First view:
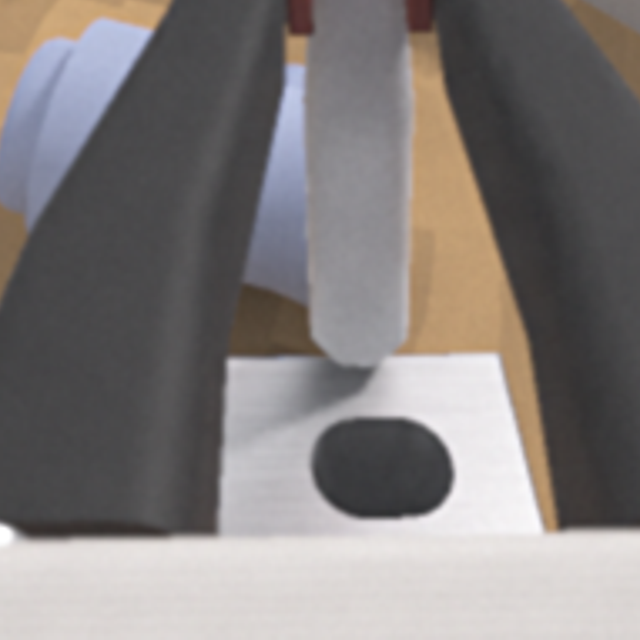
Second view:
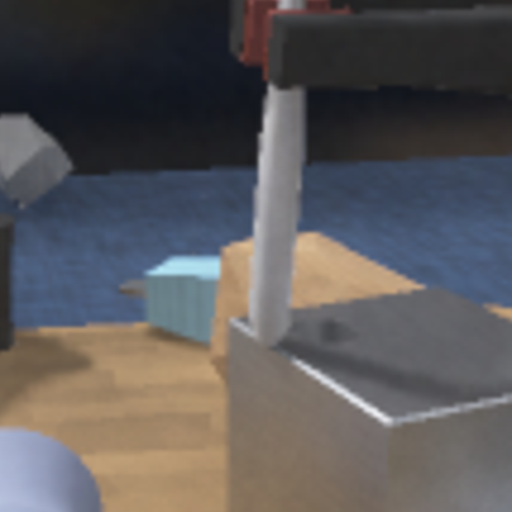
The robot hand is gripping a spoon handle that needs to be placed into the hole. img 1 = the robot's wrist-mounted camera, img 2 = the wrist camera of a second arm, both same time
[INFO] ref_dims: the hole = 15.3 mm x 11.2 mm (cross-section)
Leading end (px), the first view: x=359, y=350
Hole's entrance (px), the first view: x=382, y=466
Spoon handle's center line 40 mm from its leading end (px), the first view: x=357, y=90
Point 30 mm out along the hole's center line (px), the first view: x=430, y=277
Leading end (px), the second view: x=266, y=338
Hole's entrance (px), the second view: x=323, y=330
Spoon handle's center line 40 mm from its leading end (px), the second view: x=281, y=147
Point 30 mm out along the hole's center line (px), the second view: x=327, y=186
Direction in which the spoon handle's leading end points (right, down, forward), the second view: [-0.06, 0.91, 0.40]
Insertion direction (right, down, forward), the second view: [-0.01, 0.96, 0.28]
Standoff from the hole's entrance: 0.6 mm
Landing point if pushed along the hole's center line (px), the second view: x=266, y=341
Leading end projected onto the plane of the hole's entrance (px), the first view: x=358, y=353
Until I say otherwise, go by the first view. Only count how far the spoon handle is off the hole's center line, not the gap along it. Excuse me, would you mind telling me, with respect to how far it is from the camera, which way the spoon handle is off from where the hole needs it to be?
Too far from the camera
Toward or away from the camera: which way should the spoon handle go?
Toward the camera
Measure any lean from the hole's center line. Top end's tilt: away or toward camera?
toward
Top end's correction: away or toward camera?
away
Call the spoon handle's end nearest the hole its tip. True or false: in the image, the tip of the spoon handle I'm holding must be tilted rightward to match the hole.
False
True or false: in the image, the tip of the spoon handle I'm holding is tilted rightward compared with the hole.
True
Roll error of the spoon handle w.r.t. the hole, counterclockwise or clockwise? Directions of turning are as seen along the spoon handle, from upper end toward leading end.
Clockwise
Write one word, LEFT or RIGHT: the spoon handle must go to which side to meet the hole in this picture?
RIGHT
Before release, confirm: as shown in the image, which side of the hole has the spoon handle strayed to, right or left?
Left
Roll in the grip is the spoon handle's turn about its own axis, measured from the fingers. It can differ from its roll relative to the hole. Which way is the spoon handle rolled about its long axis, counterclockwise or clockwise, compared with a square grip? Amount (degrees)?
Clockwise, 3.4 degrees
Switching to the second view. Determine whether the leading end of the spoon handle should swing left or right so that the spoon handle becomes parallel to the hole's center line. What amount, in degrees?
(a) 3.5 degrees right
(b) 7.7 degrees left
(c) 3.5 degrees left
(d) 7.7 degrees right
a
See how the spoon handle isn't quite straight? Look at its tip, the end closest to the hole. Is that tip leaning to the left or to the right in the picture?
Left
